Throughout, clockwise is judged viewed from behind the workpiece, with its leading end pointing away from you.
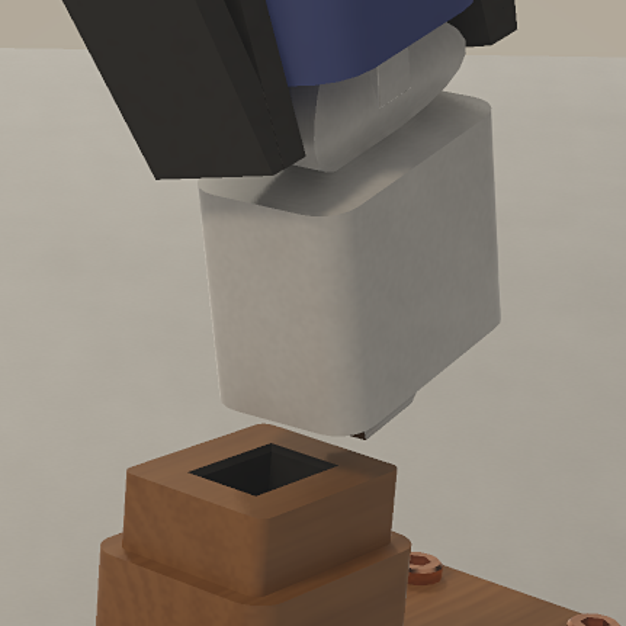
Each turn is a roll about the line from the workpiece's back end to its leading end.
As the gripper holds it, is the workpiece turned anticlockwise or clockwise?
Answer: Anticlockwise
